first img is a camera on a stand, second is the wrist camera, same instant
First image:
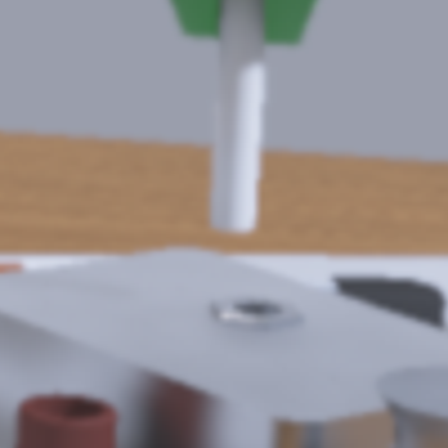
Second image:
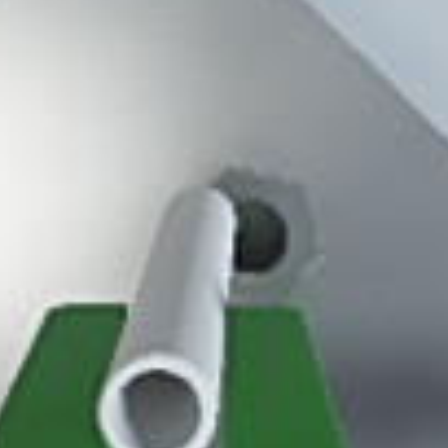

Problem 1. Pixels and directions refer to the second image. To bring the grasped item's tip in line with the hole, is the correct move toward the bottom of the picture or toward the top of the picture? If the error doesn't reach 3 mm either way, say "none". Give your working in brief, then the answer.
Tip at (198, 221), hole at (251, 238)
Gap along the axis ≈ 15.7 mm
Pushed straight in, it lands at (201, 208)
Its miss has a component of 30.2 px toward the top of the picture
Scale that way ≈ 7.61 px/mm
Offset = 30.2 / 7.61 = 4.0 mm
Final answer: down
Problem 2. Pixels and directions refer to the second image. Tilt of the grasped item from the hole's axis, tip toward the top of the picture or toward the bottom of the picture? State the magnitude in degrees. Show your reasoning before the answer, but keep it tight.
Tip at (198, 221)
50 mm back along its center line: (166, 368)
If it were straight, that would be at (182, 288)
The difference has a component of 80.4 px toward the bottom of the picture
At about 12.46 px/mm, that's 80.4 / 12.46 = 6.5 mm
Its tail end leans asin(6.5 / 50) = 7° that way, so its tip points toward the top of the picture
Final answer: up, 7°
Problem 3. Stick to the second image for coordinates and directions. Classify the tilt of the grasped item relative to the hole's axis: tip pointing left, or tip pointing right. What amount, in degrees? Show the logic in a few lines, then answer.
Tip at (198, 221)
50 mm back along its center line: (166, 368)
If it were straight, that would be at (182, 288)
The difference has a component of 15.1 px left
At about 12.2 px/mm, that's 15.1 / 12.2 = 1.2 mm
Its tail end leans asin(1.2 / 50) = 1° that way, so its tip points right
Final answer: right, 1°
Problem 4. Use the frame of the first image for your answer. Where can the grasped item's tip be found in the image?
(231, 223)
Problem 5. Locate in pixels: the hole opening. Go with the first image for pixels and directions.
(257, 308)
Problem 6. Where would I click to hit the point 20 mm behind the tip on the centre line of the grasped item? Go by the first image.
(237, 127)
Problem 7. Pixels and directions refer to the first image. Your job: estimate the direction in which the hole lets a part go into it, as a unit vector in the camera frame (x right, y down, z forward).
[-0.07, 0.91, 0.40]
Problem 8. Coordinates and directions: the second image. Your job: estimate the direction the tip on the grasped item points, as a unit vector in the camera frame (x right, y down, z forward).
[-0.02, -0.03, 1.00]
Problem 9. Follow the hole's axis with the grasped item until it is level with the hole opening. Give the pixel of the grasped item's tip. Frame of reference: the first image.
(225, 300)
